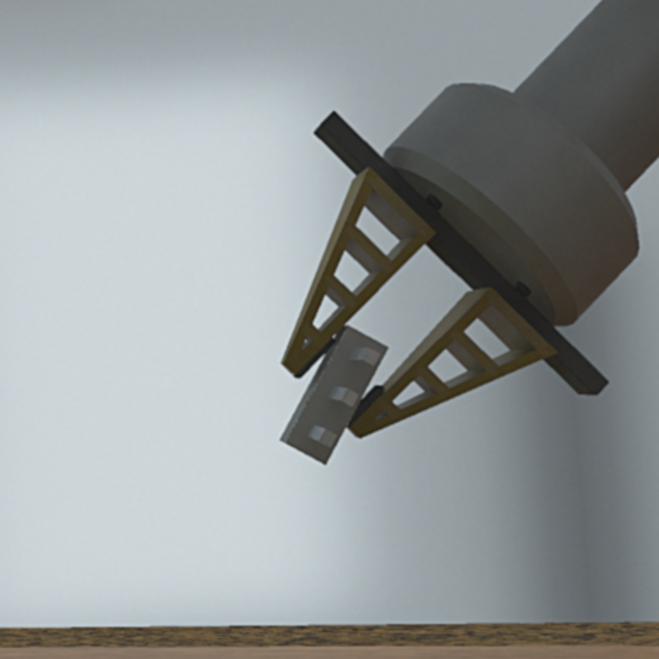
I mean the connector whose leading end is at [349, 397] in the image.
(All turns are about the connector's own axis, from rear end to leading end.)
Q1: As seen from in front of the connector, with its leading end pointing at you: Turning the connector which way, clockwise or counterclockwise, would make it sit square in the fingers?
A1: clockwise

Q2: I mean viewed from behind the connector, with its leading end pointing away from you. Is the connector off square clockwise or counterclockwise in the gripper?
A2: clockwise

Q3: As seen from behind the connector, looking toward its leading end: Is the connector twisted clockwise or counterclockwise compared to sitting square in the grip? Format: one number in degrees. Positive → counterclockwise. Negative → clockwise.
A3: -15.7

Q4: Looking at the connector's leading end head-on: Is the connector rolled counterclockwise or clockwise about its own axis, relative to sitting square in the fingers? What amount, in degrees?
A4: 15.7° counterclockwise
